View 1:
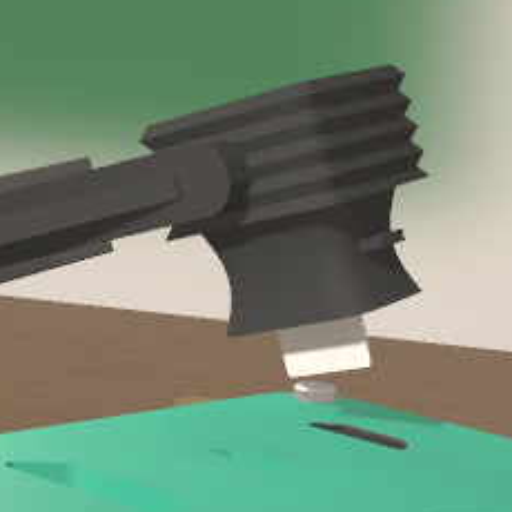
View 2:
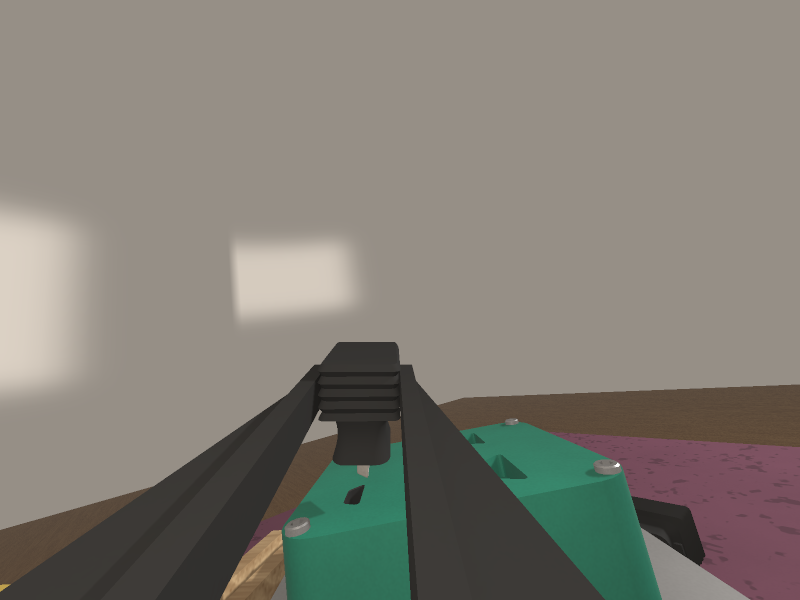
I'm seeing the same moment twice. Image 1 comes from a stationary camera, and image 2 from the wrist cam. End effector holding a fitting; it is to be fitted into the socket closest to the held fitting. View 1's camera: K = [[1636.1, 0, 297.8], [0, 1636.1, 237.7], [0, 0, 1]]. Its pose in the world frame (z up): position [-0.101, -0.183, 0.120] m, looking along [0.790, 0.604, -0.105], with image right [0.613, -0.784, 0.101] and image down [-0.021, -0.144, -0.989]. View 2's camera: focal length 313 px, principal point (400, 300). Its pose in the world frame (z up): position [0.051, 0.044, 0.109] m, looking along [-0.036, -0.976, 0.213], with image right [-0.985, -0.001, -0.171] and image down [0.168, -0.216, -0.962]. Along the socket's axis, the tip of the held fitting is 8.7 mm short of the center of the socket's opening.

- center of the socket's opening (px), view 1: (363, 434)
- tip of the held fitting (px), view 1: (336, 369)
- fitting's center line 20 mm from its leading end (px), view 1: (299, 217)
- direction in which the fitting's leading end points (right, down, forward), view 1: [0.24, 0.97, 0.05]
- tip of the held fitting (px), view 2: (364, 464)
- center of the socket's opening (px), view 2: (354, 495)
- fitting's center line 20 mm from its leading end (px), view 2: (363, 402)
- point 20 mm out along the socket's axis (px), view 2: (345, 428)
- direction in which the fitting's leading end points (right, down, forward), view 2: [0.00, 1.00, 0.09]
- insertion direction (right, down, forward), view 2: [0.17, 0.96, -0.21]
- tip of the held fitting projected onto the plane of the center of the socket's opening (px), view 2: (368, 494)
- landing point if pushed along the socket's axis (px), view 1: (329, 435)
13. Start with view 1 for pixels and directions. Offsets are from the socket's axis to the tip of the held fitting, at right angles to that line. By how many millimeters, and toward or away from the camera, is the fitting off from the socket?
3 mm toward the camera.
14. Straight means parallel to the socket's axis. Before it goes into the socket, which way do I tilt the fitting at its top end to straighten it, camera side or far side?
Camera side
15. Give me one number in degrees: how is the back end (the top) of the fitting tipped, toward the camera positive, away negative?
-2°
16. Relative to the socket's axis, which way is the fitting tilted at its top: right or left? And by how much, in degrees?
20° left
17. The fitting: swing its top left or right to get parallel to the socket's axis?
right
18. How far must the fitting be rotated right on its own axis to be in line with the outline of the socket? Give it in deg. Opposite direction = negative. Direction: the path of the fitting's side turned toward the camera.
0
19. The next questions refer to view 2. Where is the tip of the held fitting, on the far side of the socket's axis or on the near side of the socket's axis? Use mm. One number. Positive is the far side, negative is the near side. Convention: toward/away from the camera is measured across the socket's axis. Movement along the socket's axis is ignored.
-3
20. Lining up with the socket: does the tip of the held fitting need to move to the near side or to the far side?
far side
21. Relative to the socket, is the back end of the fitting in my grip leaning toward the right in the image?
Yes
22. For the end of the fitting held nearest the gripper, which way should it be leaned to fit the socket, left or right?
left
